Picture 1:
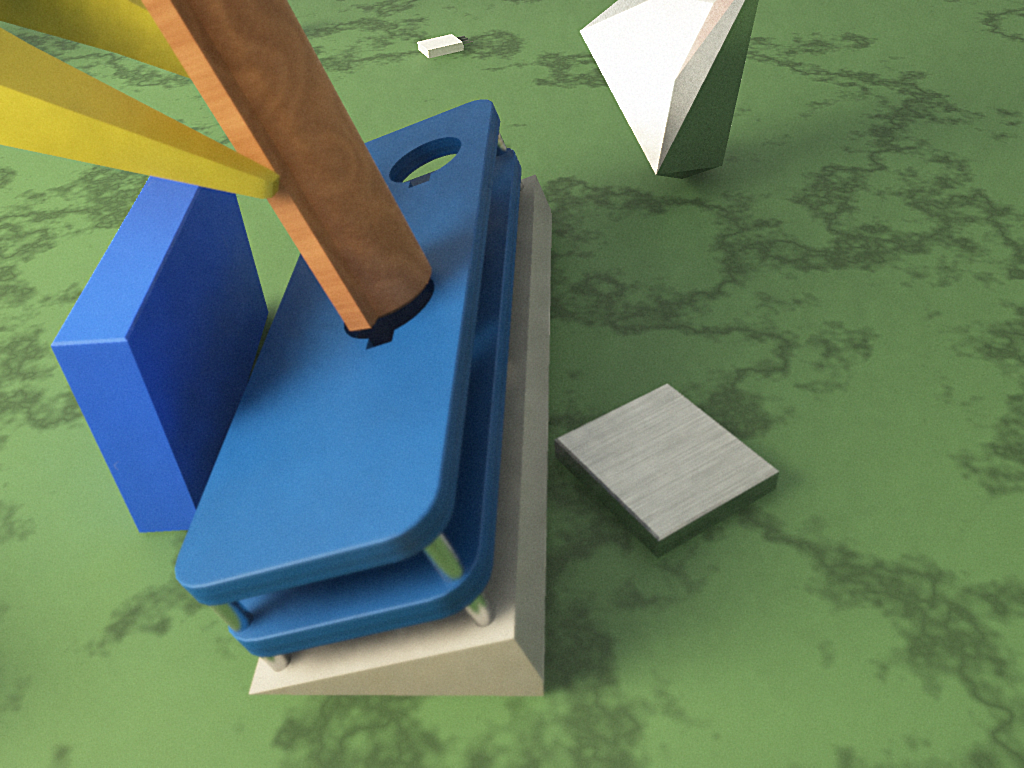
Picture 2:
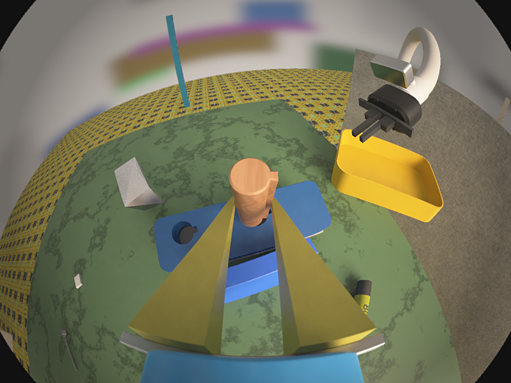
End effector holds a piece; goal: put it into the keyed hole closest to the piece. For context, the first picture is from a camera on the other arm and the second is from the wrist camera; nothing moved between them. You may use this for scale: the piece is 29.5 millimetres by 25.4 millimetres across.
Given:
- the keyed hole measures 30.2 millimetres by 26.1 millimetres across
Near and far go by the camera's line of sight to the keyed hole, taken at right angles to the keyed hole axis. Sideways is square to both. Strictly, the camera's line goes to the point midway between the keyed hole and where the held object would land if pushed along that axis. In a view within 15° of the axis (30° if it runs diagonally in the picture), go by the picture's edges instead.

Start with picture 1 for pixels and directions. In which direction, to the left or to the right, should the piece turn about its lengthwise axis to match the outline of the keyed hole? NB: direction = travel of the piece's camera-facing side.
Right
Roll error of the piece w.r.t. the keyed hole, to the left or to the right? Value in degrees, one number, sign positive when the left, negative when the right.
16.8
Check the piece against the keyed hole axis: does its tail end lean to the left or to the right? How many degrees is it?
Right, 0.6°
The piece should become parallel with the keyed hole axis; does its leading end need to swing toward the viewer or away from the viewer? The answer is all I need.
Away
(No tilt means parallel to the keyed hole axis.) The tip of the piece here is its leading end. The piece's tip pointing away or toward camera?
toward
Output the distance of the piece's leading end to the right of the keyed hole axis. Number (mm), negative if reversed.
1.9
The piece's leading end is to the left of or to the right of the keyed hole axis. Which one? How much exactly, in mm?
Right, 1.9 mm
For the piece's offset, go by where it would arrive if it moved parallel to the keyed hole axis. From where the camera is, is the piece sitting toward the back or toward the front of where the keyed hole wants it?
back
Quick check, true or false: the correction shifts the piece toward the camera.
True
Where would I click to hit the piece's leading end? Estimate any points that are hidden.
(389, 292)
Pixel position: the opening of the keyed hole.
(388, 305)
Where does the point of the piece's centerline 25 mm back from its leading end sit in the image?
(343, 212)
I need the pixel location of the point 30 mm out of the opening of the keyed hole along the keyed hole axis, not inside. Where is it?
(330, 208)
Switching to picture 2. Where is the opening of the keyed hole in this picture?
(255, 214)
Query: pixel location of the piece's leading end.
(251, 215)
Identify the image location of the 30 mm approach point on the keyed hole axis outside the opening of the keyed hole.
(257, 204)
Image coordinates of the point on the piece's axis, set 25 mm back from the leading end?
(250, 208)
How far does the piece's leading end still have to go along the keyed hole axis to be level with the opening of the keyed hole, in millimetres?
0.5 mm
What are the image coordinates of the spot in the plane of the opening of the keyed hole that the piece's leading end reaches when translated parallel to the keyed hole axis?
(251, 215)
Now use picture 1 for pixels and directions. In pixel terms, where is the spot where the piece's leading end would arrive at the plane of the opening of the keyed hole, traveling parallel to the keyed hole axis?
(390, 293)
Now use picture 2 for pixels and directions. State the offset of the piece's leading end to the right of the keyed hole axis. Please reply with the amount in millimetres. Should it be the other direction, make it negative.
-4.8
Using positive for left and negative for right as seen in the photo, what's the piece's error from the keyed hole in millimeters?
+4.8 mm
